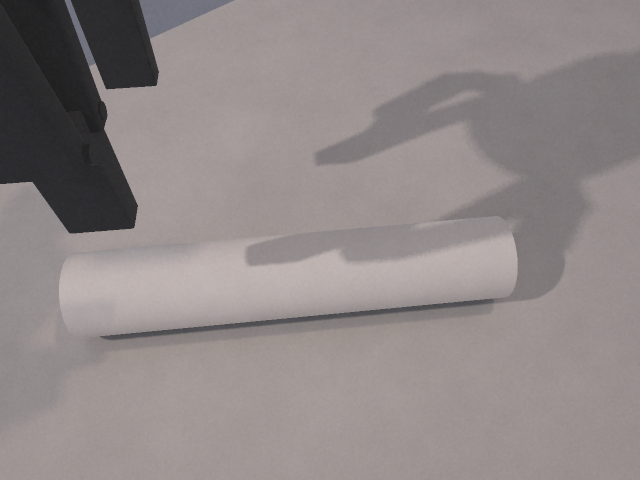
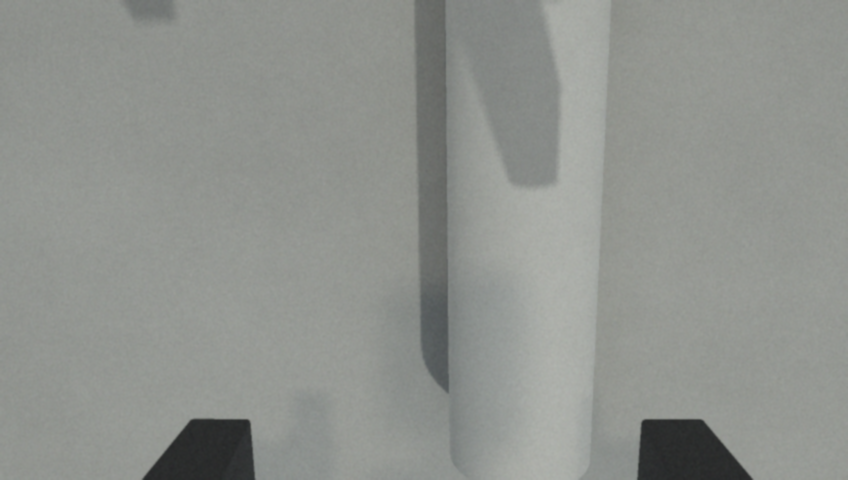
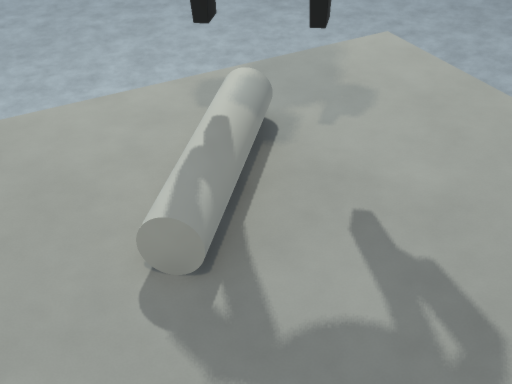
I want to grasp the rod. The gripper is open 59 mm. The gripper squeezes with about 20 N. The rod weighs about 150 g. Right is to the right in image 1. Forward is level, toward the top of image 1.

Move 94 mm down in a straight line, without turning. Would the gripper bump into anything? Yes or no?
Yes
